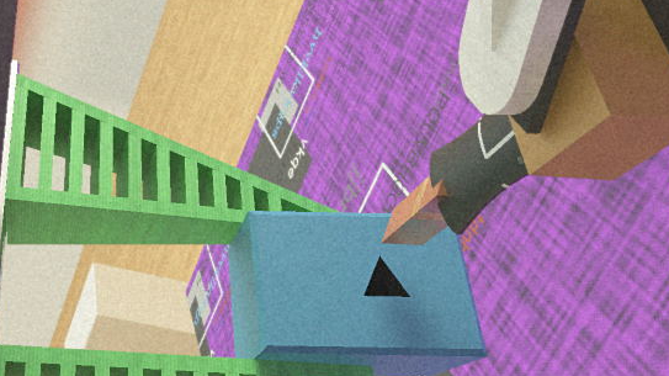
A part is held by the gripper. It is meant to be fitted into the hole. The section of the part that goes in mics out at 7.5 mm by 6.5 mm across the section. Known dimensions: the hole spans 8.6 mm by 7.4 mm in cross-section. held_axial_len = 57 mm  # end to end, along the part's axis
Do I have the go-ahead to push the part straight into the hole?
No. Tilt the part's back end 6° left and 4° down in the image, pivoting on its tip. Shift the part 6 mm down in the image. Then push it straight in.

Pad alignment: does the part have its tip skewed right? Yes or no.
no
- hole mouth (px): (384, 282)
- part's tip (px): (398, 232)
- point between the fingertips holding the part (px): (558, 105)
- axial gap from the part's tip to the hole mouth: 10 mm
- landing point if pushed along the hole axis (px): (378, 249)
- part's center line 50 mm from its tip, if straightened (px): (551, 101)
